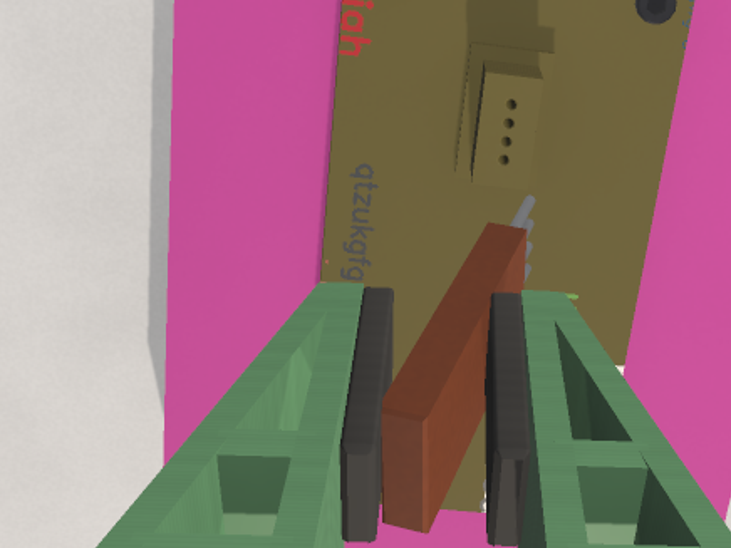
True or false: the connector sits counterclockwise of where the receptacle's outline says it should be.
True.
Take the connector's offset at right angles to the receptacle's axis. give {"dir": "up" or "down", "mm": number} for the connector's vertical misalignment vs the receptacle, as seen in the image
{"dir": "up", "mm": 1}
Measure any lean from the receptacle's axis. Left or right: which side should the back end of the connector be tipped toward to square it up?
Right
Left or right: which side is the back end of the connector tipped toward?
Left
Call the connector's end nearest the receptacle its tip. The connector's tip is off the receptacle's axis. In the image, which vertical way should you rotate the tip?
Down
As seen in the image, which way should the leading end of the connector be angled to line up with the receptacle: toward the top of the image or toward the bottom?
bottom
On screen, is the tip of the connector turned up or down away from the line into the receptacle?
up
